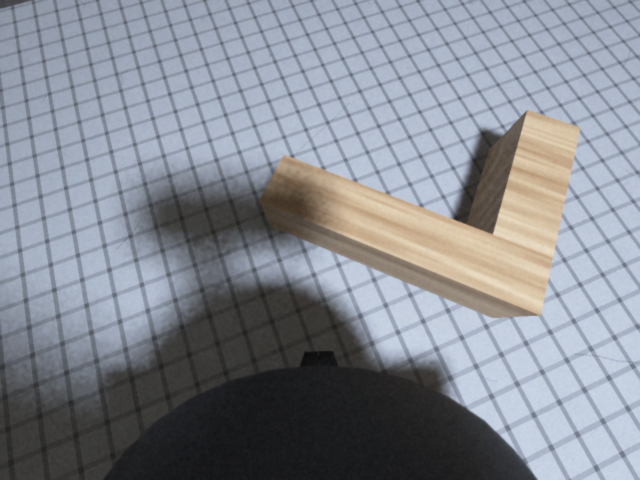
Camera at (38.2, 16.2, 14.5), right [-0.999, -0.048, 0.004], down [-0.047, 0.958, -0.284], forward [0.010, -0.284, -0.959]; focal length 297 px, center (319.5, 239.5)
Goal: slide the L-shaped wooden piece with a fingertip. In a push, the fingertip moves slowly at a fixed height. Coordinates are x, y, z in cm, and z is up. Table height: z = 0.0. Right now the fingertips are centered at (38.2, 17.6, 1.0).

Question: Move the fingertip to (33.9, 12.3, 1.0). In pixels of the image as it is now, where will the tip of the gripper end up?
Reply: (415, 247)

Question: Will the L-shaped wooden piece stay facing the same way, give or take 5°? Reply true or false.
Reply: true

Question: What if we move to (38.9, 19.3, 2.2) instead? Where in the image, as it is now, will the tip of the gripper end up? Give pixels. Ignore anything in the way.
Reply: (298, 417)
